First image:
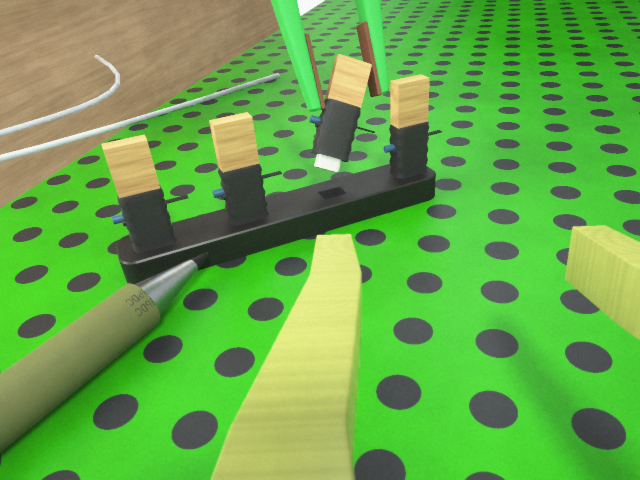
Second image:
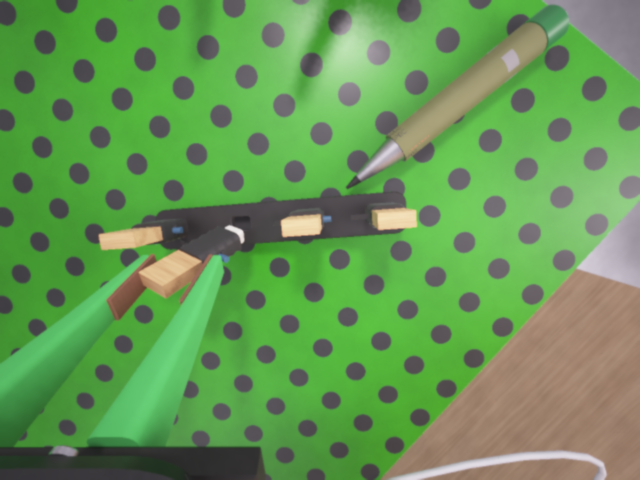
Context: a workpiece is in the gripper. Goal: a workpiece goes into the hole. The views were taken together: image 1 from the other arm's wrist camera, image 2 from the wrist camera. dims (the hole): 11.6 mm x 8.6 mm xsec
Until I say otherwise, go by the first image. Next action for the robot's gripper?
Swing the workpiece's tail end 19° left and 28° closer to the camera, pivoting on its leading end. Twist it 15° counterclockwise, as seen from its tail end. Move the workpiece 2.1 mm right and 4.4 mm closer to the camera. Then guide it straight in.
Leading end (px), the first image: (326, 169)
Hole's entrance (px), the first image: (332, 192)
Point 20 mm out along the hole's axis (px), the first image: (329, 153)
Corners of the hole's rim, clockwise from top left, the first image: (317, 191), (339, 185), (347, 192), (324, 199)
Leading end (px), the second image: (236, 233)
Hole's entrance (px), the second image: (240, 223)
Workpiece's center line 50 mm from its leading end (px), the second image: (155, 283)
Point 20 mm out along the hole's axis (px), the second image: (228, 227)
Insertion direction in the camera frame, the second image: [0.04, -0.14, 0.99]
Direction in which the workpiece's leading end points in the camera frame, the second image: [0.48, -0.44, 0.76]
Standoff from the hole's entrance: 10.0 mm
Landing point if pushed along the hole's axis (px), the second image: (242, 231)
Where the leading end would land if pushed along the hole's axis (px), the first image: (327, 188)
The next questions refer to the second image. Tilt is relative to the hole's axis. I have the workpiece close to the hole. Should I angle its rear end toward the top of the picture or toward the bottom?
Top
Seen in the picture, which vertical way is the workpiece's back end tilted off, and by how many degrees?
Down, 9°
